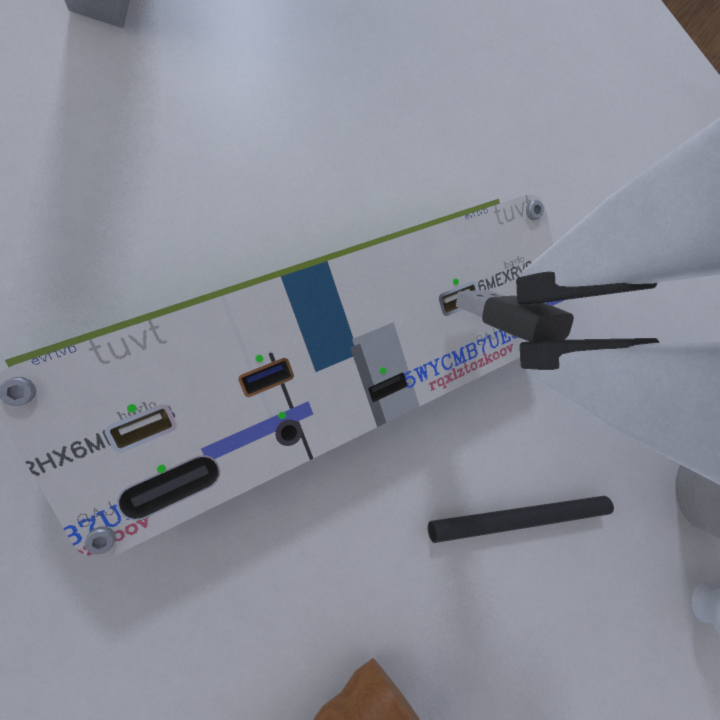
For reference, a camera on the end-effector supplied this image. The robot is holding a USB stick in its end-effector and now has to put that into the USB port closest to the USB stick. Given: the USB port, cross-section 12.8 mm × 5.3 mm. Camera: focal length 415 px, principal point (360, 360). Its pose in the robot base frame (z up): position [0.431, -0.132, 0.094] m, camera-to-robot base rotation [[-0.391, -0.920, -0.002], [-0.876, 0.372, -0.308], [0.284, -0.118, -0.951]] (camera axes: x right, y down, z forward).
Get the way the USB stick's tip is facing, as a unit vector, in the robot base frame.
[0.51, 0.00, -0.86]
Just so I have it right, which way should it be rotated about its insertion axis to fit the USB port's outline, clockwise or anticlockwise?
Anticlockwise
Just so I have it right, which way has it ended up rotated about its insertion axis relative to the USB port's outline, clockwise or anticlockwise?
Clockwise
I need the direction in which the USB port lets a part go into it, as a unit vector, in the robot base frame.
[0.24, 0.00, -0.97]
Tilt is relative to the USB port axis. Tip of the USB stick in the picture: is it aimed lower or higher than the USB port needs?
higher
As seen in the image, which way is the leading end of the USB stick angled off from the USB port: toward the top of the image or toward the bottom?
top
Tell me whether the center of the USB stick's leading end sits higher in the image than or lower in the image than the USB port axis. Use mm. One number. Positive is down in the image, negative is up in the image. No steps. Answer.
0.0
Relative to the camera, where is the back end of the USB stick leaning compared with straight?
Away from the camera
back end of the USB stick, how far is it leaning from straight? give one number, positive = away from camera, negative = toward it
+5°
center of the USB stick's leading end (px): (472, 297)
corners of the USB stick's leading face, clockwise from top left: (457, 291), (488, 289), (486, 304), (455, 306)
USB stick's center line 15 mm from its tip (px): (509, 311)
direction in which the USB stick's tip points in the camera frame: [-0.45, -0.37, 0.81]
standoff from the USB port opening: 6.2 mm
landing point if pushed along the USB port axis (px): (459, 298)
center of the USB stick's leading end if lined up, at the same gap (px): (472, 297)
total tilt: 17 degrees
